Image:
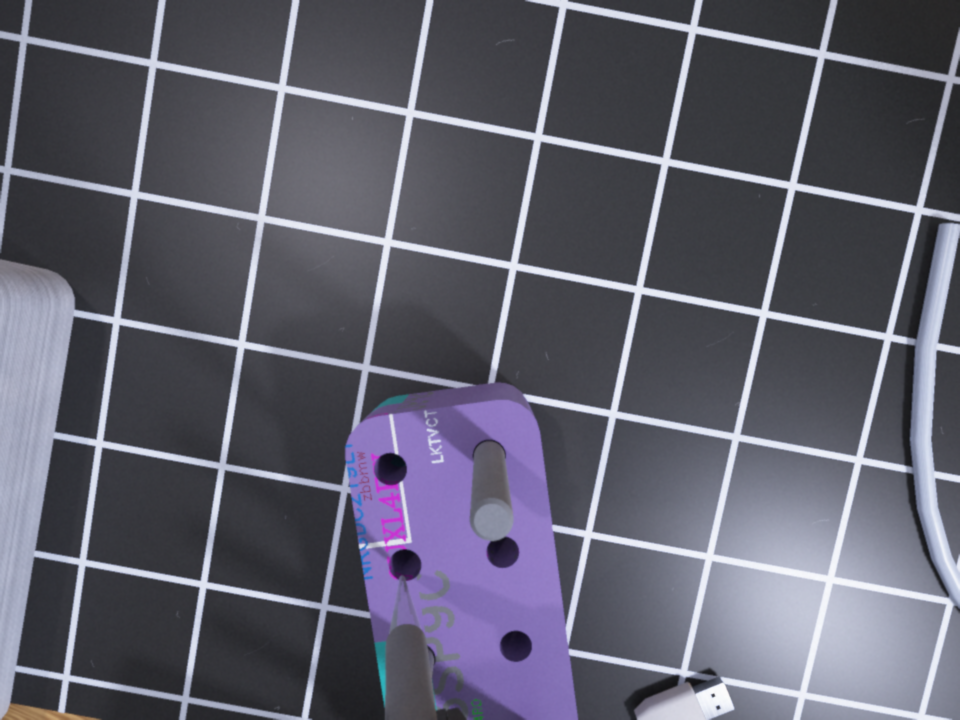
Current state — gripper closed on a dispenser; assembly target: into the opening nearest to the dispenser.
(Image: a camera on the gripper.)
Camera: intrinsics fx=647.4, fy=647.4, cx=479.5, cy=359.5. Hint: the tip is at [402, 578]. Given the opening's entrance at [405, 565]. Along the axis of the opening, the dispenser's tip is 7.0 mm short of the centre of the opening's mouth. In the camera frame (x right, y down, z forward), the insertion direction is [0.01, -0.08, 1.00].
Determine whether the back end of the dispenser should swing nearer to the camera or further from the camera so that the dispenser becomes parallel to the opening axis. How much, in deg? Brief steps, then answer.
Tip at [402, 578]
50 mm back along its center line: [406, 652]
If it were straight, that would be at [374, 669]
The difference has a component of 24.0 px nearer to the camera
At about 4.17 px/mm, that's 24.0 / 4.17 = 5.8 mm
Its back end leans asin(5.8 / 50) = 7° that way, so its tip points further from the camera
=> Further, 7°
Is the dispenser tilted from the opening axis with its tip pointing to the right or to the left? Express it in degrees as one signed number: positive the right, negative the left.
-7
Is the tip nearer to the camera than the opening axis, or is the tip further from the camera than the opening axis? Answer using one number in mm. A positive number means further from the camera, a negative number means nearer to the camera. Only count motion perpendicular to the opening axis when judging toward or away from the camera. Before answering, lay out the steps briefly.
Tip at [402, 578], opening at [405, 565]
Gap along the axis ≈ 7.0 mm
Pushed straight in, it lands at [404, 569]
Its miss has a component of 4.0 px further from the camera
Scale that way ≈ 3.06 px/mm
Offset = 4.0 / 3.06 = 1.3 mm
=> +1.3
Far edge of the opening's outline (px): [400, 580]
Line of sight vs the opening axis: 23°
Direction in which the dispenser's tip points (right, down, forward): [-0.14, -0.01, 0.99]
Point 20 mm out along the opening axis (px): [396, 592]
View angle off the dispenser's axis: 19°
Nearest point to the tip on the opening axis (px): [402, 574]
